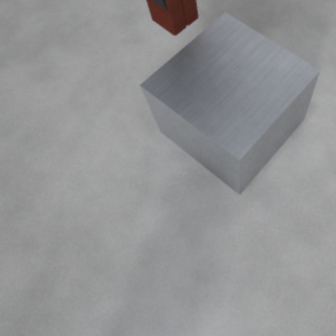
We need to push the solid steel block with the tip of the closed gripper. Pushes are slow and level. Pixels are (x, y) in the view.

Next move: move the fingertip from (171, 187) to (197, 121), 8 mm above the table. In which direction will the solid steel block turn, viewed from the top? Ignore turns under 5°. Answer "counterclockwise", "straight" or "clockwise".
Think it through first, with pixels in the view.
In the view, it goes mostly up.
The center of mass is at (232, 104). Projected to the push's height, it's at (233, 119).
The push's line passes left of the center of mass.
Pushing up, left of the center of mass, turns it clockwise.
Answer: clockwise
